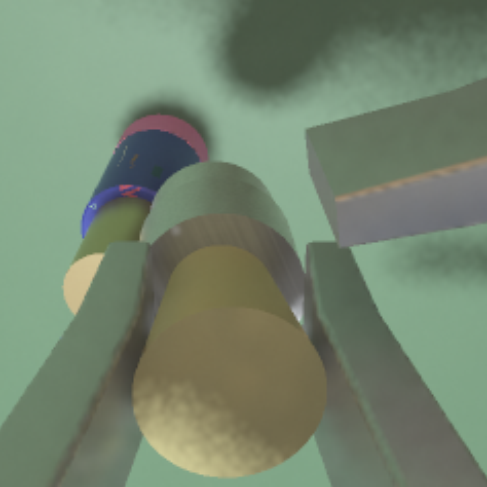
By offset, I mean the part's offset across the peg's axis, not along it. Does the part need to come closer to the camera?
No.
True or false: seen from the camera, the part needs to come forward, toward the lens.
False
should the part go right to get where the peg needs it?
no
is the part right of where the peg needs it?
yes
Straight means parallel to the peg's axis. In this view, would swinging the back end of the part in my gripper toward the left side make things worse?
No
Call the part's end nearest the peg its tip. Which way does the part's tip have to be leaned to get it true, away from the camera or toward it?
Toward
